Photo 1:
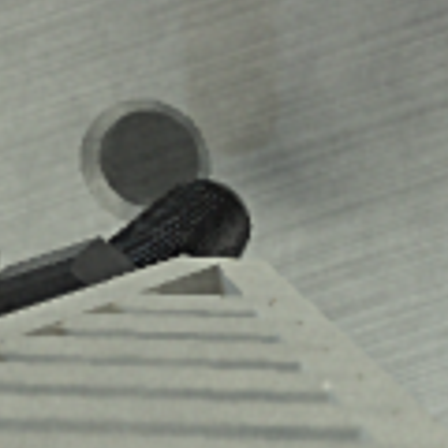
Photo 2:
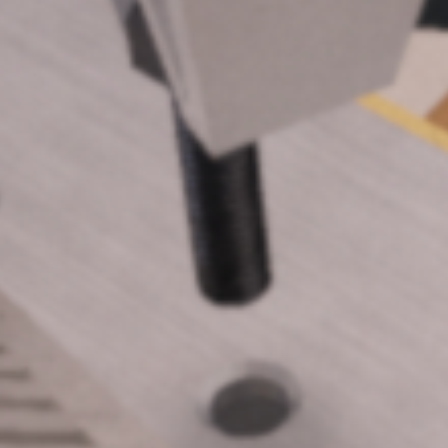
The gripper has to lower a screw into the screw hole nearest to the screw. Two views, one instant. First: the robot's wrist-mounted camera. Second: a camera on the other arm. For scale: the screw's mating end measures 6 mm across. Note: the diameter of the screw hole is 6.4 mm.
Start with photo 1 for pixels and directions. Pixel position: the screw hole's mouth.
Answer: (145, 162)
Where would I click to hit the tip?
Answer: (205, 223)
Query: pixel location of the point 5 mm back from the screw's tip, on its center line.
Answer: (182, 244)
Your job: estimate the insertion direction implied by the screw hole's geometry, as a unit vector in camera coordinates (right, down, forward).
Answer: [0.00, -0.22, 0.98]
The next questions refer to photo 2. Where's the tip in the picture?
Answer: (234, 282)
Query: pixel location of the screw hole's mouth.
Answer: (248, 398)
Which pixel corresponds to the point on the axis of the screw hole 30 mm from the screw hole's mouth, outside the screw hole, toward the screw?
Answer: (210, 100)
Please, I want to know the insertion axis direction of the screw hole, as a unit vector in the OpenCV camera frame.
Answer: [0.00, 0.75, 0.66]
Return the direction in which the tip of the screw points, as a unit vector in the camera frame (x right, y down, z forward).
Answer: [-0.01, 0.74, 0.67]
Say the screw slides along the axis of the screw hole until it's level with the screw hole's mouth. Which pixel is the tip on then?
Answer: (242, 344)
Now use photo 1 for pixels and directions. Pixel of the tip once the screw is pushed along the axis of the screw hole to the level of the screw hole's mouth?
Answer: (233, 197)
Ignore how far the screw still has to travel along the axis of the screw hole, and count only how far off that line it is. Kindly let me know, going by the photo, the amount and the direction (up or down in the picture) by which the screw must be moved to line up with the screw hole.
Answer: Up, 2.3 mm
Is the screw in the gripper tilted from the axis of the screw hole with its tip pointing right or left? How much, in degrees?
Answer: Right, 0.6 degrees
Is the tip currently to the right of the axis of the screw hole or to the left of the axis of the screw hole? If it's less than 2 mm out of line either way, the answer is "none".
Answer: Right
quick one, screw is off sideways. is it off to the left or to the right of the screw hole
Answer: to the right
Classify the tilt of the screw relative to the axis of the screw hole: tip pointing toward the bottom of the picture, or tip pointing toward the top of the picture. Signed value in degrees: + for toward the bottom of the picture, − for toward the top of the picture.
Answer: 0.0
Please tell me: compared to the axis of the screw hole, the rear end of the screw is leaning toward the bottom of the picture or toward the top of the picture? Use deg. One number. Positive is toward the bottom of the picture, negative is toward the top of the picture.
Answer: 0.0
